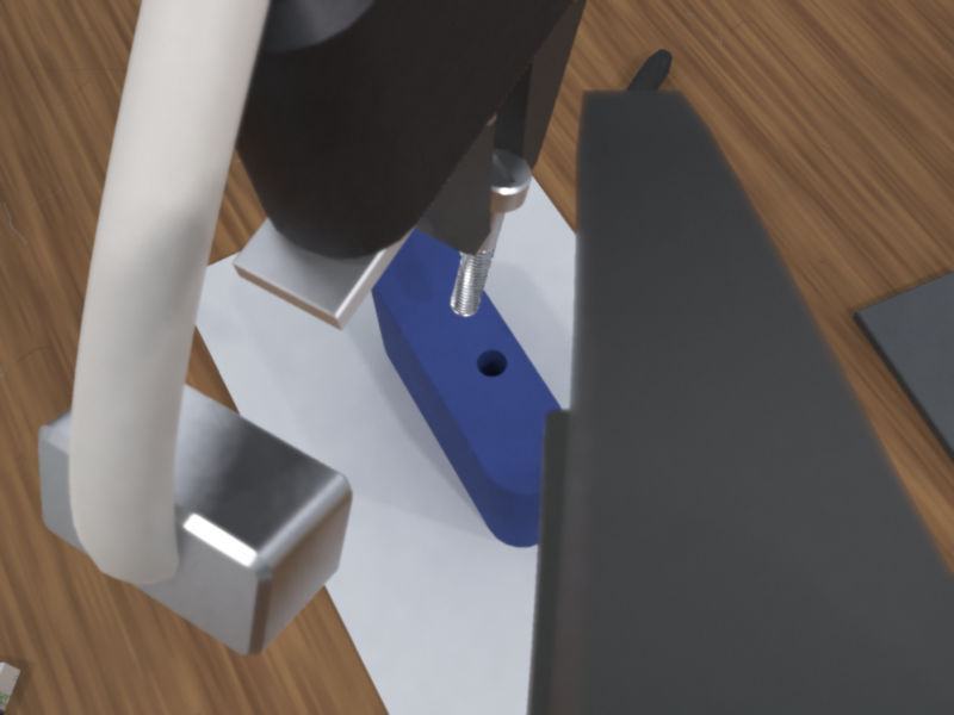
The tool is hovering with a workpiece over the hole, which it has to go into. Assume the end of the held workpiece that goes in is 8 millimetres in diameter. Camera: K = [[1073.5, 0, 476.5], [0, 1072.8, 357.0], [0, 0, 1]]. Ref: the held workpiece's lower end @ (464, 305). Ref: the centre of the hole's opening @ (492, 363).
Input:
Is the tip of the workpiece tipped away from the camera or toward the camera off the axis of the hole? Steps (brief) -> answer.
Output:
Tip at (464, 305)
50 mm back along its center line: (500, 174)
If it were straight, that would be at (455, 198)
The difference has a component of 26.1 px away from the camera
At about 3.43 px/mm, that's 26.1 / 3.43 = 7.6 mm
Its rear end leans asin(7.6 / 50) = 9° that way, so its tip points toward the camera
Answer: toward

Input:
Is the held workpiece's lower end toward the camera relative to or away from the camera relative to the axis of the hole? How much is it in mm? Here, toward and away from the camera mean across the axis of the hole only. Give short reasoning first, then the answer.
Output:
Tip at (464, 305), hole at (492, 363)
Gap along the axis ≈ 24.5 mm
Pushed straight in, it lands at (467, 347)
Its miss has a component of 17.3 px away from the camera
Scale that way ≈ 3.01 px/mm
Offset = 17.3 / 3.01 = 5.7 mm
Answer: away, 5.7 mm

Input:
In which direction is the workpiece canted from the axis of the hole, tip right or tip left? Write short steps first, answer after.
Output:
Tip at (464, 305)
50 mm back along its center line: (500, 174)
If it were straight, that would be at (455, 198)
The difference has a component of 46.6 px right
At about 4.22 px/mm, that's 46.6 / 4.22 = 11.0 mm
Its rear end leans asin(11.0 / 50) = 13° that way, so its tip points left
Answer: left

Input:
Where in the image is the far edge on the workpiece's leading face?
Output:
(463, 295)

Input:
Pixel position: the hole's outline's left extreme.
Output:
(476, 364)

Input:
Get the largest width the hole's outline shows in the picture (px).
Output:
30 px

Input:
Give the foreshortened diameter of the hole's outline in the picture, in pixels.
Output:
27 px

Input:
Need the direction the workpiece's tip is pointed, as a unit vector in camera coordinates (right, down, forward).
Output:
[-0.18, 0.59, 0.78]

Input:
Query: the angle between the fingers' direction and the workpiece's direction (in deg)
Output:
19 degrees

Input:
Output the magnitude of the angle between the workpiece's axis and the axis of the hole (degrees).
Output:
16 degrees
